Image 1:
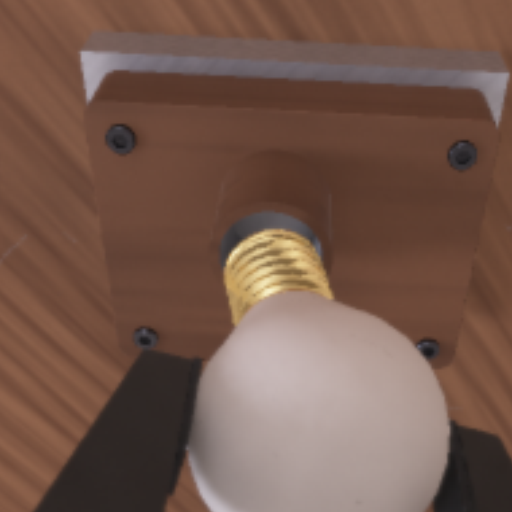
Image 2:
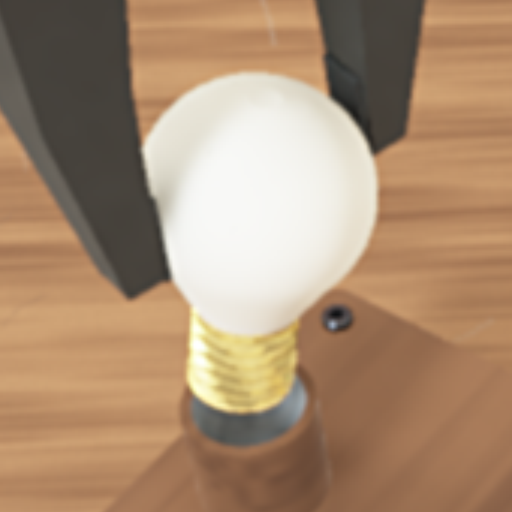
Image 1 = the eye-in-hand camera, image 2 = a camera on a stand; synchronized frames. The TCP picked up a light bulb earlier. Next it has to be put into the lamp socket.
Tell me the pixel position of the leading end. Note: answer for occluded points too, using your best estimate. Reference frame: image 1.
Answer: (271, 267)
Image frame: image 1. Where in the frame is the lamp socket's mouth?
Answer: (270, 258)
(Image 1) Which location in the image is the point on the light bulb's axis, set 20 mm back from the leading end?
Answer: (298, 364)
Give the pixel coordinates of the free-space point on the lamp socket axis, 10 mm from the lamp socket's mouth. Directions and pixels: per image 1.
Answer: (267, 297)
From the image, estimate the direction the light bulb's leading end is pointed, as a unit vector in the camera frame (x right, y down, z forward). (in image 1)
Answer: [-0.21, -0.71, 0.67]
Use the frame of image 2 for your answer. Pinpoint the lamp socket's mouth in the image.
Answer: (248, 403)
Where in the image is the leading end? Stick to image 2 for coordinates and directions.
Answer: (240, 379)
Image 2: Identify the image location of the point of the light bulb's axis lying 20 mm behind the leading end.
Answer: (250, 264)
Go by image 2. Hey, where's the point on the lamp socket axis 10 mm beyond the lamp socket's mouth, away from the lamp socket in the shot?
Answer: (238, 353)
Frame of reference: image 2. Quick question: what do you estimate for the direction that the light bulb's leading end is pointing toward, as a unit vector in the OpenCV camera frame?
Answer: [-0.18, 0.75, 0.64]
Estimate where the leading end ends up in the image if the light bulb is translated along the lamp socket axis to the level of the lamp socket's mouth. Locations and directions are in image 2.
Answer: (244, 398)
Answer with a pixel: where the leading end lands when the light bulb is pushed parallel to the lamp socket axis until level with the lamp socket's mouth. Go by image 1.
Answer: (273, 252)
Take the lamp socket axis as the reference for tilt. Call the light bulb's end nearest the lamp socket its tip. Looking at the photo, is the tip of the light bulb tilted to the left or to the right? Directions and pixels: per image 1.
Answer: To the left.
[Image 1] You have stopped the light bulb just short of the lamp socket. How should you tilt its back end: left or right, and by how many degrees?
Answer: Left, 13°
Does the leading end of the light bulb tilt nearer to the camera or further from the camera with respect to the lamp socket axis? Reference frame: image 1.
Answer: nearer
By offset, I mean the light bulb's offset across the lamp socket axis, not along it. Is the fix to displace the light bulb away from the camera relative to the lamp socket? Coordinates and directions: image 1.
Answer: Yes
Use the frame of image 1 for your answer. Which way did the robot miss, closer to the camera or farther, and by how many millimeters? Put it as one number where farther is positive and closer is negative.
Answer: -0.9 mm
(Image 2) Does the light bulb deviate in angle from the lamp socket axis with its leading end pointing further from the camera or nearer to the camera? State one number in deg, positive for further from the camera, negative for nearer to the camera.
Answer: -5
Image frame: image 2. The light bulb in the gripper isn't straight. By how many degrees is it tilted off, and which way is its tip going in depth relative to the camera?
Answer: 5°, tip toward the camera
